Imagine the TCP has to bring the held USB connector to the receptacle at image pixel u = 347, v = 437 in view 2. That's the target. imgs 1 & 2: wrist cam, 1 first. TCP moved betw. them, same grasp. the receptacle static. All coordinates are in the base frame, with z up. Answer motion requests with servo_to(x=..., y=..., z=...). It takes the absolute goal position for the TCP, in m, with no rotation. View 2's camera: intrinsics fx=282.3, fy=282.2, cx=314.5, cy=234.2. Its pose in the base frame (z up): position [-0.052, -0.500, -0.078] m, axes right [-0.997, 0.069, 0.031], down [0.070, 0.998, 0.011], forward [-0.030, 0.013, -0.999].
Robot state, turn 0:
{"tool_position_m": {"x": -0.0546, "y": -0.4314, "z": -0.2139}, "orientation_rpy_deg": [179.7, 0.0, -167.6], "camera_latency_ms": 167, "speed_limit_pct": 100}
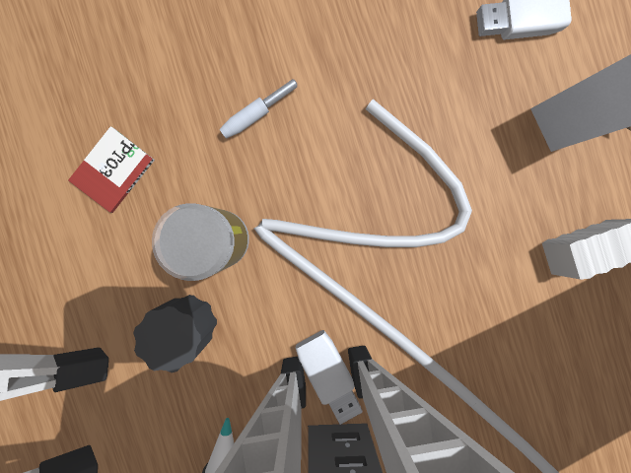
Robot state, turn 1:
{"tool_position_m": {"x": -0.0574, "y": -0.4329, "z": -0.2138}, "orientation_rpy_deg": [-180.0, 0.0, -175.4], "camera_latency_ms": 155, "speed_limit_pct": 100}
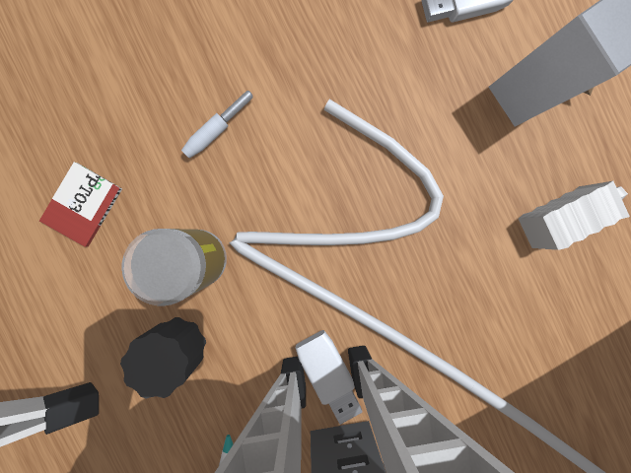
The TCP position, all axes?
{"x": -0.0574, "y": -0.4329, "z": -0.2138}
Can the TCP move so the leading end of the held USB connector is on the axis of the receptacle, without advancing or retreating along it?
servo_to(x=-0.0544, y=-0.4327, z=-0.2096)
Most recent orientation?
[-180.0, 0.0, -175.4]
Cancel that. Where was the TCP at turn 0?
{"x": -0.0546, "y": -0.4314, "z": -0.2139}
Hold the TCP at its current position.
servo_to(x=-0.0574, y=-0.4329, z=-0.2138)
